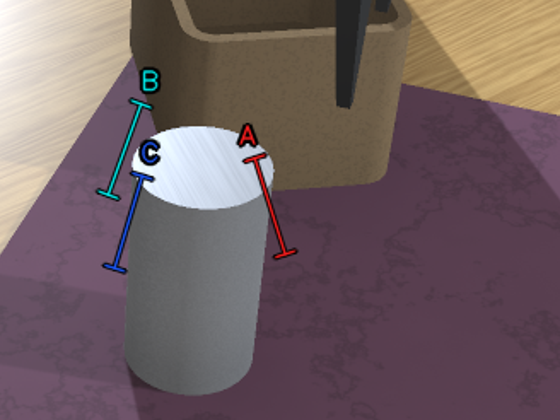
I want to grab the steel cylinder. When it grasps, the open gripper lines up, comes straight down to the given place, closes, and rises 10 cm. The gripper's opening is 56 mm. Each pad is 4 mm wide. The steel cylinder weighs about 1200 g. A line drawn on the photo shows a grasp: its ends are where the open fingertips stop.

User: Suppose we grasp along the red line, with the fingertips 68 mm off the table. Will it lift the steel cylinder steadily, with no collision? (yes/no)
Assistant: no
